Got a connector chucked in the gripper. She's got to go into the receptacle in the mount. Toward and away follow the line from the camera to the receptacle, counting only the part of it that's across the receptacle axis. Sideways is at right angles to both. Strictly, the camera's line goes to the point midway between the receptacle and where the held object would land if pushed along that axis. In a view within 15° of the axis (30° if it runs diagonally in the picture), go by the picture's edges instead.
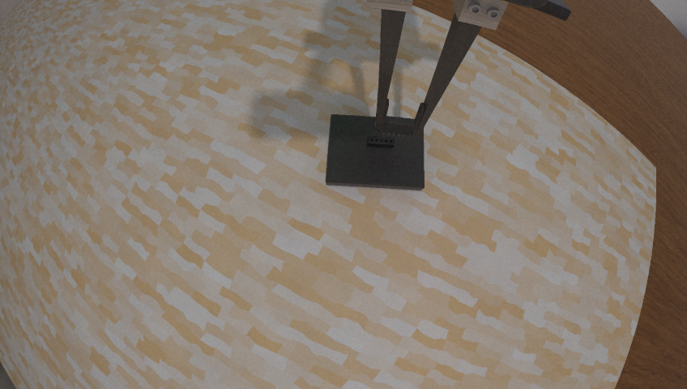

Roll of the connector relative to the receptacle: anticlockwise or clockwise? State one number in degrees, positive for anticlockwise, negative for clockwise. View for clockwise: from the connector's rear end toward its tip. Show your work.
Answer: Across its tip, its midline runs from (382, 133) to (404, 136)
Matched to the receptacle, that would run from (382, 134) to (404, 135)
So it's rolled about 1° clockwise
=> -1

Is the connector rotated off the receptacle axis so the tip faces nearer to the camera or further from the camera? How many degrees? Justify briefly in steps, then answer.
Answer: If it were straight, the connector would be seen about 24° from end-on
It's seen about 22° from end-on
Its rear end leans 24 - 22 = 2° nearer to the camera, so its tip points further from the camera
=> Further, 2°

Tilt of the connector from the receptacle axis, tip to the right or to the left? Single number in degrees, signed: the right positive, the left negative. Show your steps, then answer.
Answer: Tip at (393, 134)
20 mm back along its center line: (398, 124)
If it were straight, that would be at (398, 123)
The difference has a component of 0.5 px to the right
At about 1.6 px/mm, that's 0.5 / 1.6 = 0.3 mm
Its rear end leans asin(0.3 / 20) = 1° that way, so its tip points to the left
=> -1

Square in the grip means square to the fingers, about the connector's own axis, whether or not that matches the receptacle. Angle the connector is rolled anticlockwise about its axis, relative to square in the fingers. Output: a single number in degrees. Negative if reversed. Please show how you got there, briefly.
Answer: Across its tip, its midline runs from (382, 133) to (404, 136)
Square in the fingers, that would run from (382, 133) to (404, 136)
So it's rolled about 0°
=> 0

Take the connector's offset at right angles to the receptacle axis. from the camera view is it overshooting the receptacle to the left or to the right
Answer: to the right

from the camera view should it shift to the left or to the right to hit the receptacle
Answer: to the left
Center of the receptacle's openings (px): (381, 140)
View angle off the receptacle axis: 22°
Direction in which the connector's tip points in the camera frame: [-0.03, 0.14, 0.99]
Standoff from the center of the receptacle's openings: 11.2 mm
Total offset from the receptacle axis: 6.8 mm
